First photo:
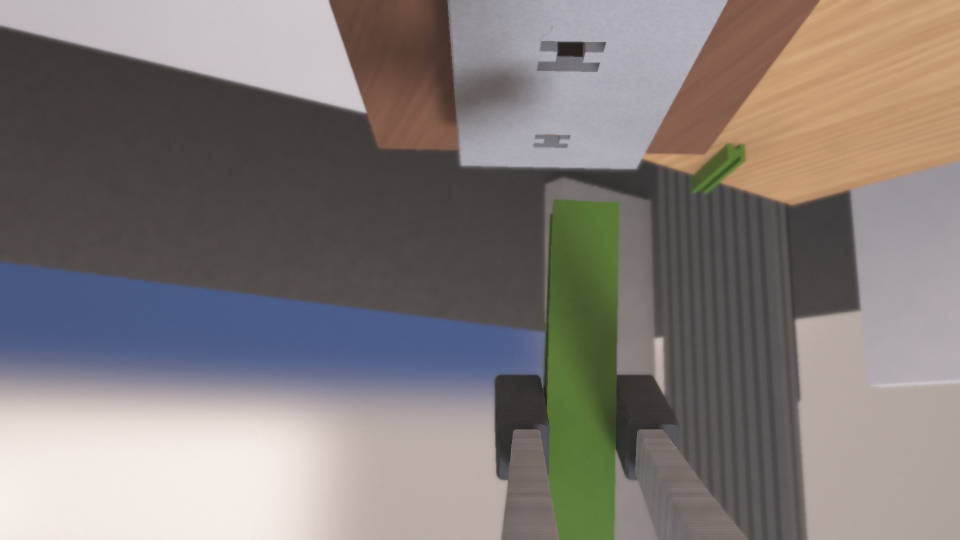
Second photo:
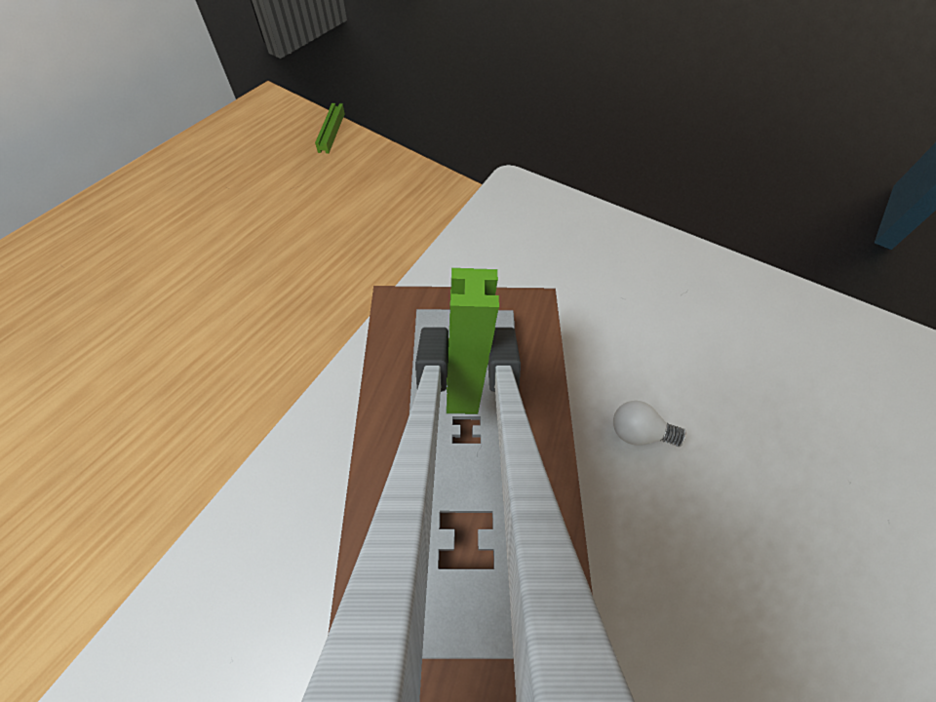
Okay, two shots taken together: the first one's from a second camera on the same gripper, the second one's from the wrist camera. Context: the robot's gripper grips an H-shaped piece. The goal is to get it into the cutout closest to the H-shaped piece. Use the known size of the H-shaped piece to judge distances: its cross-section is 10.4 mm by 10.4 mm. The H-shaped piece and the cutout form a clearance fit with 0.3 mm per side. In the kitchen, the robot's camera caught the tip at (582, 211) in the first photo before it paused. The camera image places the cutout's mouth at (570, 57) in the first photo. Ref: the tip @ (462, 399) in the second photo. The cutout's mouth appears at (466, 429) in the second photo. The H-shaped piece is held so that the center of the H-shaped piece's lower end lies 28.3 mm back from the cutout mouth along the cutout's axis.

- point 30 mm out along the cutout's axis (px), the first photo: (571, 221)
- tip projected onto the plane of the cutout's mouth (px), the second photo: (461, 431)
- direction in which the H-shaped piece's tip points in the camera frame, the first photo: [0.06, -0.97, 0.25]
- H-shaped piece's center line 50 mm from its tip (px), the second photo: (471, 314)
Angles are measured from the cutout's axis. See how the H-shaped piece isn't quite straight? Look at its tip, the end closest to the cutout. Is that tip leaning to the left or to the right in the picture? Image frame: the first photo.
Right
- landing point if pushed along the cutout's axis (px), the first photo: (581, 55)
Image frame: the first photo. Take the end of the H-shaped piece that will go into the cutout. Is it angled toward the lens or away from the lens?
Away from the lens
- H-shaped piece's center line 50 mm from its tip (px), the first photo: (574, 525)
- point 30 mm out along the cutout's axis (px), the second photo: (468, 395)
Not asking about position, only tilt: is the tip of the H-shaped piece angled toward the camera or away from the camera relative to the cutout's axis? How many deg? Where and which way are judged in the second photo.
away, 1°
